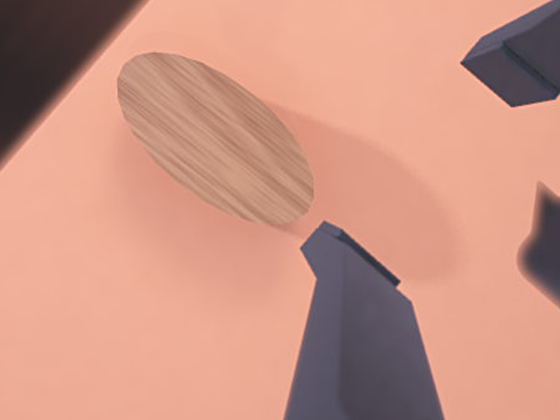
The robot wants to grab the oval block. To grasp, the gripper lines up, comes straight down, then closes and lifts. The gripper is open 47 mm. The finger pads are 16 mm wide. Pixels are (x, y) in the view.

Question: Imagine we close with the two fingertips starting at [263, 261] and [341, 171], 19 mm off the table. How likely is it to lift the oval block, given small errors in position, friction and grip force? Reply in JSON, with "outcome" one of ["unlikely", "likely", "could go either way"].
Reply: {"outcome": "unlikely"}
